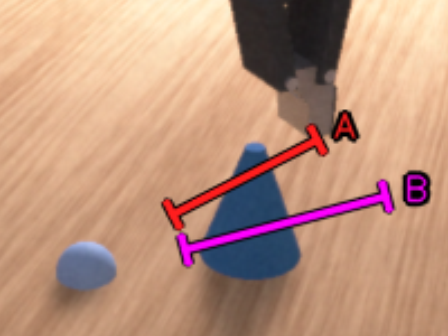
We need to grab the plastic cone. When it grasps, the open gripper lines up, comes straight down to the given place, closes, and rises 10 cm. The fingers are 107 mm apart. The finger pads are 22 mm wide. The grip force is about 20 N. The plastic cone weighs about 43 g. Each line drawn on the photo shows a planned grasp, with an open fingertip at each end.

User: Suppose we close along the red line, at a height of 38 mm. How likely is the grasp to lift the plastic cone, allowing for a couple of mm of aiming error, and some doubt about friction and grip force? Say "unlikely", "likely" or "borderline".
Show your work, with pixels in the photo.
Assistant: Open fingertips: (172, 214) and (317, 139)
Way in: clear.
The fingers overlap it by 21 mm from their tips.
Width at the pads: 23 mm
Once gripped, the pads press on it about 20° from head-on.
Weight: about 43 g
Center of mass: (251, 221), 4 mm horizontally from the middle of where it's gripped
The pads can hold that.
Answer: likely
